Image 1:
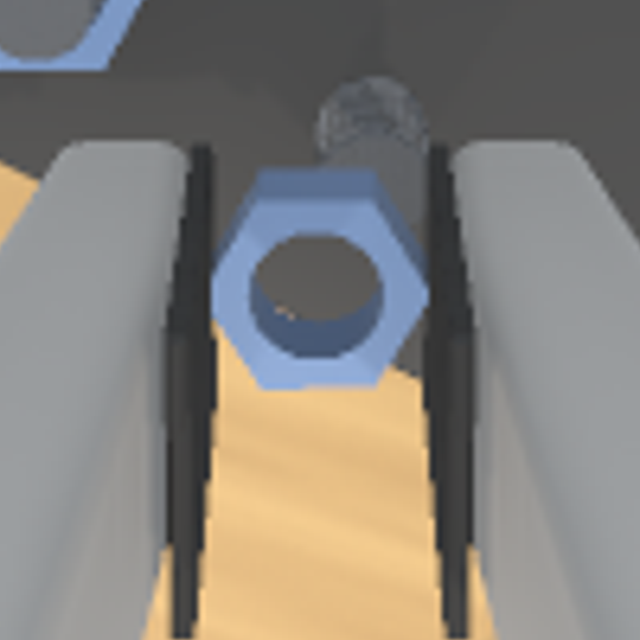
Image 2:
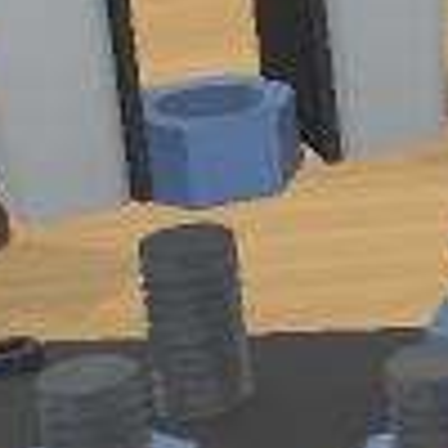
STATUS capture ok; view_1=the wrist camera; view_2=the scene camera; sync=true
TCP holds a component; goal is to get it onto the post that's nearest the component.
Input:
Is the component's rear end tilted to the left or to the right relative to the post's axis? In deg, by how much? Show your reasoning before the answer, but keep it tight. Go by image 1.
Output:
Leading end at (318, 260)
10 mm back along its center line: (314, 314)
If it were straight, that would be at (318, 314)
The difference has a component of 3.7 px to the left
At about 15.87 px/mm, that's 3.7 / 15.87 = 0.2 mm
Its rear end leans asin(0.2 / 10) = 1° that way, so its leading end points to the right
So: 1° left
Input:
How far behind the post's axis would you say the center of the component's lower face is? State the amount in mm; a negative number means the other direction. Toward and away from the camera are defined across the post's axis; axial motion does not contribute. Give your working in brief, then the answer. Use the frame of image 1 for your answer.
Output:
Image 1: leading end at (318, 260), post at (375, 187)
Image 2: leading end at (216, 182), post at (186, 238)
Let g be the gap along the axis, d the offset away from image 1's camera, and s the offset to the right in image 1
s ≈ -4.0 mm
In image 1 it looks 4.6 mm out along the axis: 0.31 g + 0.95 d + 0.04 s = 4.6
In image 2 it looks 4.1 mm out along the axis: 0.95 g + 0.32 d - 0.08 s = 4.1
Solving: g = 2.6 mm, d = 4.2 mm
So: +4.2
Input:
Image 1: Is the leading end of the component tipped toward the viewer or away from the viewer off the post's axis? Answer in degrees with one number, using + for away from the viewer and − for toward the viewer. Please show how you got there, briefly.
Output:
If it were straight, the component would be seen about 20° from end-on
It's seen about 20° from end-on
Its rear end leans 20 - 20 = 0°
So: 0
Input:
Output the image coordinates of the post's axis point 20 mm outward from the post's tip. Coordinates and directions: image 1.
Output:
(382, 292)
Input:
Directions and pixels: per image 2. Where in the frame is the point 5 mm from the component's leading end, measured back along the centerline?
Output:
(211, 122)
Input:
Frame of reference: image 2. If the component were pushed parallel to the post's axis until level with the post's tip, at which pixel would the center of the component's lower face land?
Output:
(219, 213)
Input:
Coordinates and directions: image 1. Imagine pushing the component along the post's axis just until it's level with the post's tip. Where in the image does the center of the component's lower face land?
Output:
(318, 247)
